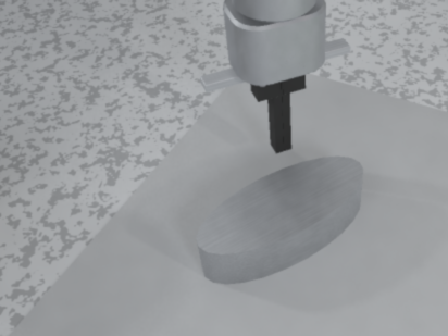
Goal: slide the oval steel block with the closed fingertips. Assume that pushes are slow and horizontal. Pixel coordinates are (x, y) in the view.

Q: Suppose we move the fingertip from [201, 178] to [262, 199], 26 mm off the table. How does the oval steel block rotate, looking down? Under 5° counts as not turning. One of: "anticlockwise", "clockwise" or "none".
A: none
